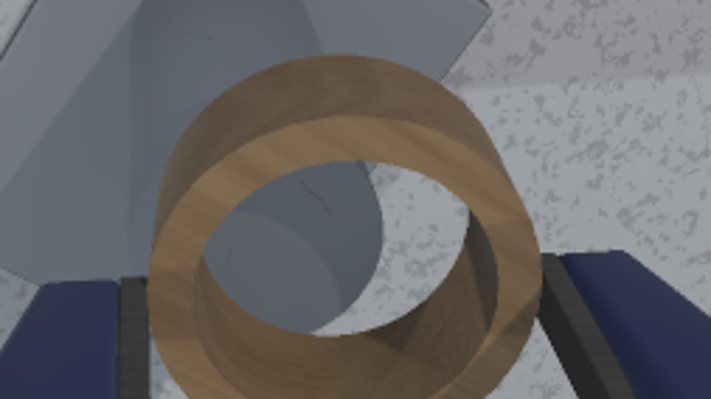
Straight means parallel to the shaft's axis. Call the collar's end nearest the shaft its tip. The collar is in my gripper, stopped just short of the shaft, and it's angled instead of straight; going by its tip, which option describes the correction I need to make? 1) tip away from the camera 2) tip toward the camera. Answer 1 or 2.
2
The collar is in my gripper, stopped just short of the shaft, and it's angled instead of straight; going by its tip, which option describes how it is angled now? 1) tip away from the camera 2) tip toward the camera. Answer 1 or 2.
1
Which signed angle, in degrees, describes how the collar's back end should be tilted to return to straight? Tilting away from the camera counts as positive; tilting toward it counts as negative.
+4°
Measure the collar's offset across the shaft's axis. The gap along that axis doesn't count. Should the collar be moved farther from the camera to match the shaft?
Yes
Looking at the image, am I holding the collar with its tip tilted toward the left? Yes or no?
No
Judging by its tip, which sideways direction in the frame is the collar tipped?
Right
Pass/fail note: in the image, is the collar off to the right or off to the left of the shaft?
Off to the right
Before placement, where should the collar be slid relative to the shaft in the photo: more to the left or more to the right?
It should be slid more to the left.
